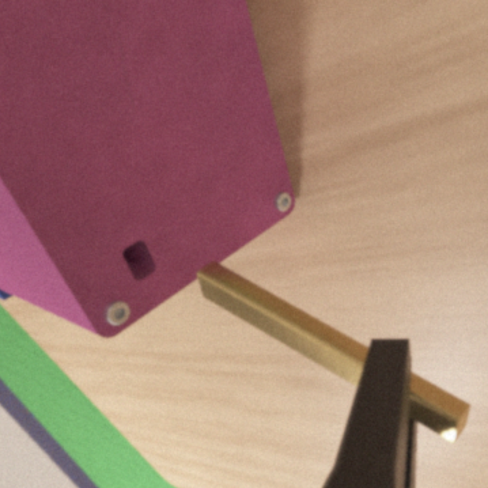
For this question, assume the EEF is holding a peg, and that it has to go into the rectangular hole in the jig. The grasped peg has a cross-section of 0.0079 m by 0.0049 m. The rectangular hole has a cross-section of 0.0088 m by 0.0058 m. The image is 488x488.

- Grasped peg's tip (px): (209, 279)
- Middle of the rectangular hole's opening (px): (139, 260)
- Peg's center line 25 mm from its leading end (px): (303, 333)
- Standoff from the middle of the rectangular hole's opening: 24 mm
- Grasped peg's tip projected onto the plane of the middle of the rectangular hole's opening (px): (130, 249)
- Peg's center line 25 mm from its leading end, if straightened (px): (303, 315)
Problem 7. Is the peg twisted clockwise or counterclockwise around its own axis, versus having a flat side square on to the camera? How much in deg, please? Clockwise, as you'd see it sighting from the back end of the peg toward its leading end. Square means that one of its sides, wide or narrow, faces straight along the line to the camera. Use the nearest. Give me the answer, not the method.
32° clockwise
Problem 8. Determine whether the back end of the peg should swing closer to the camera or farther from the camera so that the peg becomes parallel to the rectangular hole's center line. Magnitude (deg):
7° closer
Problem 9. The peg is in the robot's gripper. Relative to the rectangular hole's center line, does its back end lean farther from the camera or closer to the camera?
Farther
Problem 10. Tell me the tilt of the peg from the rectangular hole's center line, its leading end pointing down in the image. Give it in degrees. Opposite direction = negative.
-7
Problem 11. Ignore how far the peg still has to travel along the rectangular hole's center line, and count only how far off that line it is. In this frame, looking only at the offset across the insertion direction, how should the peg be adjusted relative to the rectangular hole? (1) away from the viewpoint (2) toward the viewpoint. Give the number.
1
